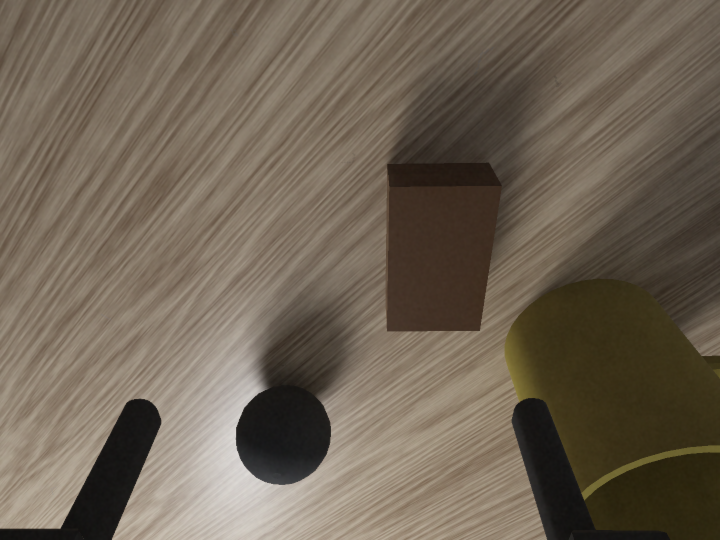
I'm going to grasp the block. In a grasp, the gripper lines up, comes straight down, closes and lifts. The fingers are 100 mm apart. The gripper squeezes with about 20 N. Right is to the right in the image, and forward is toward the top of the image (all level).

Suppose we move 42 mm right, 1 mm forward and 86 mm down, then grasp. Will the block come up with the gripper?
Yes

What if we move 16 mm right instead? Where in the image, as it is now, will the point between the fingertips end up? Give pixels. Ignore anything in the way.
(391, 412)

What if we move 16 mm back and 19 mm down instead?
(339, 397)
